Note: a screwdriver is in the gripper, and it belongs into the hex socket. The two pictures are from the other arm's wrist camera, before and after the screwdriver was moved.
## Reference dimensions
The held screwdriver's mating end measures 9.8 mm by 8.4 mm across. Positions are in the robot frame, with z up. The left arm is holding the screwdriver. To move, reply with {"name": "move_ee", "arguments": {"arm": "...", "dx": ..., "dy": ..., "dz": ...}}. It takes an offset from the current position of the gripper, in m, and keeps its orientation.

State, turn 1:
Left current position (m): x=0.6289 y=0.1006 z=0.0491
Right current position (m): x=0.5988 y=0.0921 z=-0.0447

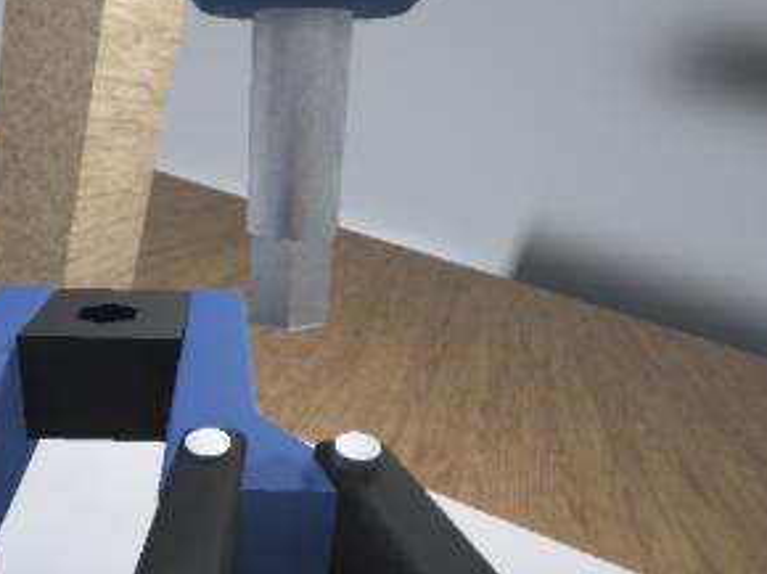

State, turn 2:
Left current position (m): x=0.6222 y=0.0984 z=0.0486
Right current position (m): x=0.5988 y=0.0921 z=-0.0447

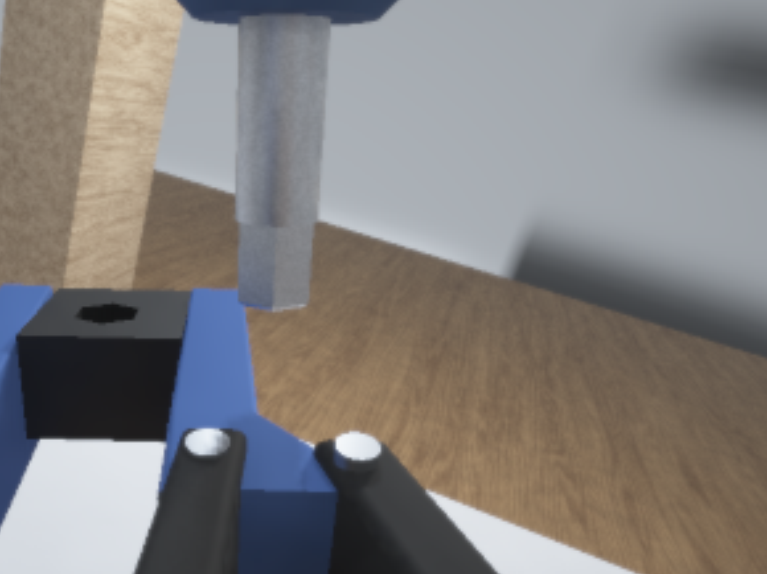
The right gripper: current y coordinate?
0.0921
